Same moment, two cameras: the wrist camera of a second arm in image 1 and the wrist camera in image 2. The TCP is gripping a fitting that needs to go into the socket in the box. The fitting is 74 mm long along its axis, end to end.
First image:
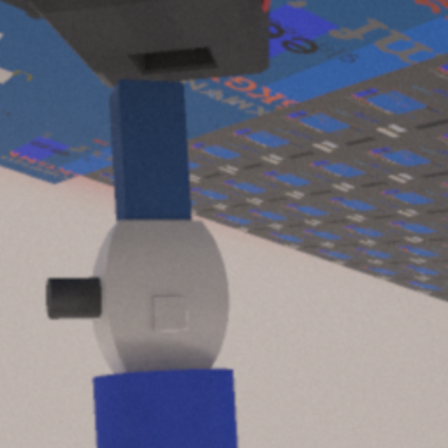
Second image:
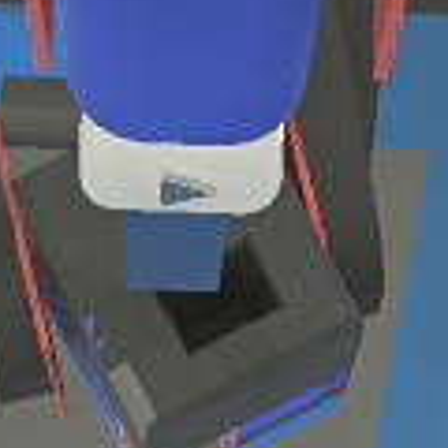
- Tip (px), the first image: (145, 88)
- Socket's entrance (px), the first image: (174, 61)
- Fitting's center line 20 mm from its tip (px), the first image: (157, 280)
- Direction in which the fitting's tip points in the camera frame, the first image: [-0.06, -1.00, 0.03]
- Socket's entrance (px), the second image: (218, 296)
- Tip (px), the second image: (172, 262)
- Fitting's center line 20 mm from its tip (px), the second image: (181, 131)
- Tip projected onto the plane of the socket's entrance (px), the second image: (172, 278)
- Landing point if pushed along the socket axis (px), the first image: (145, 54)
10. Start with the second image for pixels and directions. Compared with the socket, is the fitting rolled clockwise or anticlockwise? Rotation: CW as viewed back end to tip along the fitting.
Clockwise
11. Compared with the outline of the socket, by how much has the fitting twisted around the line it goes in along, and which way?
Clockwise, 29°.
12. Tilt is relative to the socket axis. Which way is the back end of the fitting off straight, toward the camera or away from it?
Away from the camera, by 4°.
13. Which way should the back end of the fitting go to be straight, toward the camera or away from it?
Toward the camera, by 4°.
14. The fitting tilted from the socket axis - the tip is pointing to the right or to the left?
Left
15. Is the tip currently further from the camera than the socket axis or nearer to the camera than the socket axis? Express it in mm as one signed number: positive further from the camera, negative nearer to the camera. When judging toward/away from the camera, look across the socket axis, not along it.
1
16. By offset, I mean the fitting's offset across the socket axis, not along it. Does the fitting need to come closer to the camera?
Yes.
